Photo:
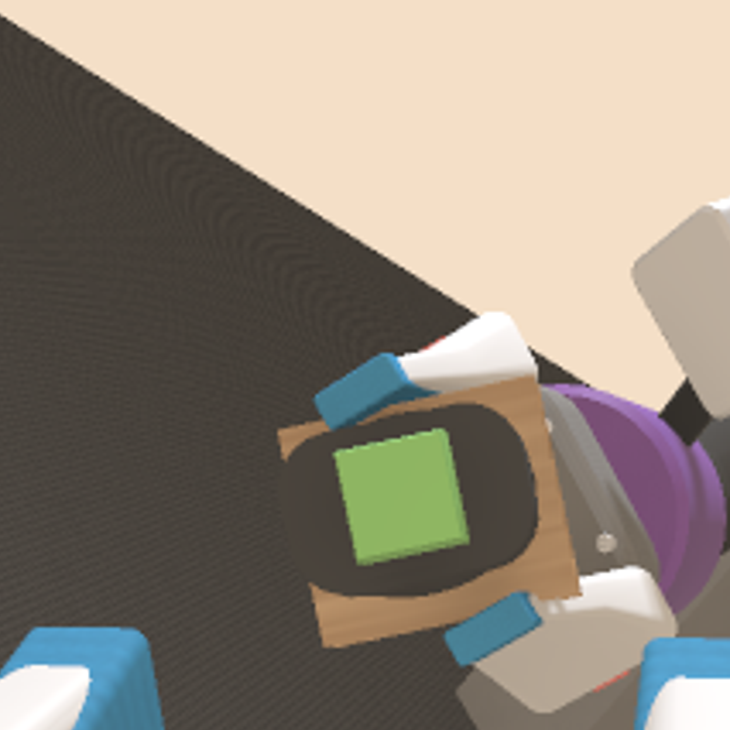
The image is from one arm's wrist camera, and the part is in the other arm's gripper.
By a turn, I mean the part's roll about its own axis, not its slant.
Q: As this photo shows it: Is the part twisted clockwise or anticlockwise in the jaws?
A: Clockwise

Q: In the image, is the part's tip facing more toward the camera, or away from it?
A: Toward
